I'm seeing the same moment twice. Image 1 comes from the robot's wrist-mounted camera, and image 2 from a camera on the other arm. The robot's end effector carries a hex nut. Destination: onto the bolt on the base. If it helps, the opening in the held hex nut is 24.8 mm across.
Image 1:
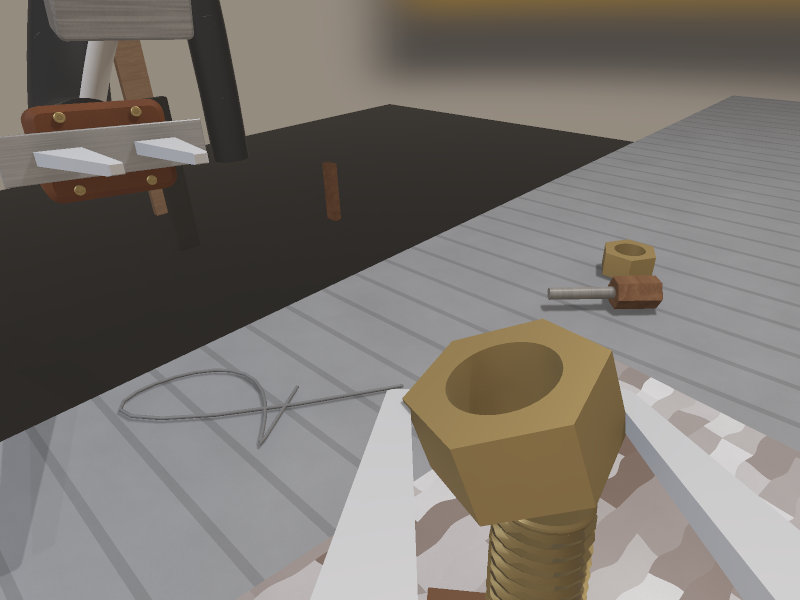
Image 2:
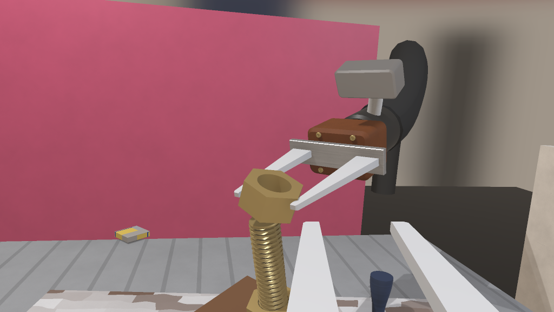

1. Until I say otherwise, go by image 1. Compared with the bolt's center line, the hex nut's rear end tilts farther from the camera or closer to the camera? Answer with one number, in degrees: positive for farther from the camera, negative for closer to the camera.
-12
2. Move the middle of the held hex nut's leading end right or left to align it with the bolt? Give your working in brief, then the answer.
Leading end at [525, 449], bolt at [544, 492]
Gap along the axis ≈ 11.2 mm
Pushed straight on, it lands at [522, 491]
Its miss has a component of 22.4 px left
Scale that way ≈ 4.55 px/mm
Offset = 22.4 / 4.55 = 4.9 mm
Answer: right
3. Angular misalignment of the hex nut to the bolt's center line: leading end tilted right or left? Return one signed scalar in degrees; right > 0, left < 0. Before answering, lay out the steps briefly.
Leading end at [525, 449]
20 mm back along its center line: [502, 377]
If it were straight, that would be at [532, 367]
The difference has a component of 27.9 px left
At about 4.88 px/mm, that's 27.9 / 4.88 = 5.7 mm
Its rear end leans asin(5.7 / 20) = 17° that way, so its leading end points right
Answer: 17
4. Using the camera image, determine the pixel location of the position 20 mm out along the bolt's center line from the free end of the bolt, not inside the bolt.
[552, 415]
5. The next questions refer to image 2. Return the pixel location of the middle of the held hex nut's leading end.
[267, 207]
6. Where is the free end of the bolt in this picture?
[264, 219]
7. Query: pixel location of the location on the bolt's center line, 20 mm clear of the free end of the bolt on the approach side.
[261, 194]
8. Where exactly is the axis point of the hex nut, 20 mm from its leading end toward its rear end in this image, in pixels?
[274, 183]
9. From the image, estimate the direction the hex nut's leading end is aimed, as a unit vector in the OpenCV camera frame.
[-0.24, 0.88, 0.40]
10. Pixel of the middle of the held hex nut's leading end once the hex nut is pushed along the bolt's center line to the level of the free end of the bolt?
[269, 221]
